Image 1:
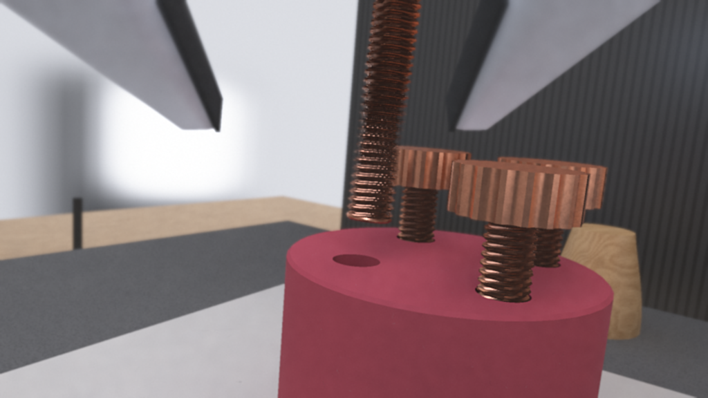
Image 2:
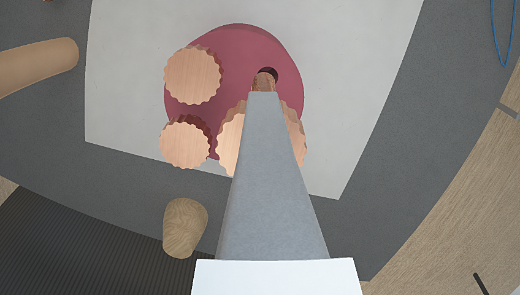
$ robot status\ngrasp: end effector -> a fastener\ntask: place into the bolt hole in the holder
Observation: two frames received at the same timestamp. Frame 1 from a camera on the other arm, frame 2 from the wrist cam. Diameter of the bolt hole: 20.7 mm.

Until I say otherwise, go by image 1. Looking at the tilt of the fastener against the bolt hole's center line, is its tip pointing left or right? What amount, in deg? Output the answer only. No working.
left, 3 deg

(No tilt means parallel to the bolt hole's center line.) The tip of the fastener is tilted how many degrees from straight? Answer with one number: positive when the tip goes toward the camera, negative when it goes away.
+2°

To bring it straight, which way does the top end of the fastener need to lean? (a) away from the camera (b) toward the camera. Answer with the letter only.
b

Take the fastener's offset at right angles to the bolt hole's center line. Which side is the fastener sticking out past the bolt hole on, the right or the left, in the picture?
right
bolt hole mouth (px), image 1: (356, 260)
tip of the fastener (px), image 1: (368, 219)
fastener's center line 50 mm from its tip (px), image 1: (384, 100)
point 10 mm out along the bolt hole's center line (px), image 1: (358, 237)
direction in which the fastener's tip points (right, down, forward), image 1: [-0.13, 0.98, 0.12]
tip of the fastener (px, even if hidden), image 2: (263, 82)
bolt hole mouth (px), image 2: (267, 77)
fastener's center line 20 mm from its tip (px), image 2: (263, 89)
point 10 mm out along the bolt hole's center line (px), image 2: (267, 79)
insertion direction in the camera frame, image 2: [-0.01, -0.48, 0.88]
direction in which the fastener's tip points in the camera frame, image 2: [0.02, -0.51, 0.86]
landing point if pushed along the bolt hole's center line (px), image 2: (263, 76)
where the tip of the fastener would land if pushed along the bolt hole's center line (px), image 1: (365, 261)
